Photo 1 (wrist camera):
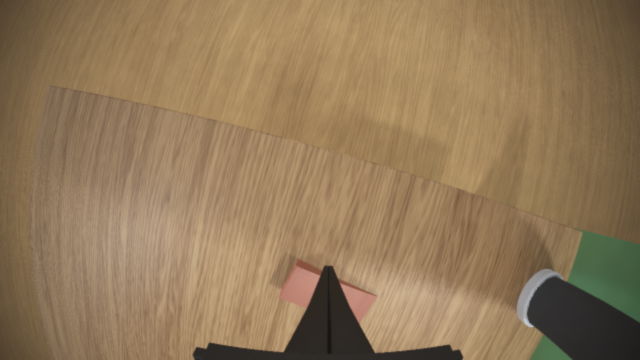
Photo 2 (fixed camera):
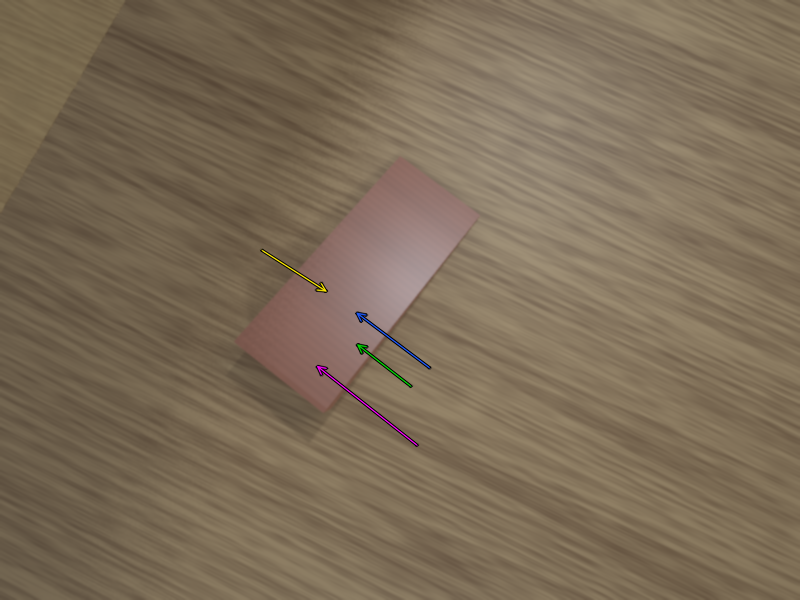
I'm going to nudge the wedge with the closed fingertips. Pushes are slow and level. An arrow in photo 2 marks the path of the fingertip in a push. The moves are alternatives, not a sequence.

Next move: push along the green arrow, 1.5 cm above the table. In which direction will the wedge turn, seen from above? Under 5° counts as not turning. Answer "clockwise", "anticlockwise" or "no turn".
clockwise

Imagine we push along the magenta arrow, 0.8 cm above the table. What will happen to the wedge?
It slides, and turns clockwise by about 15° (seen from above).
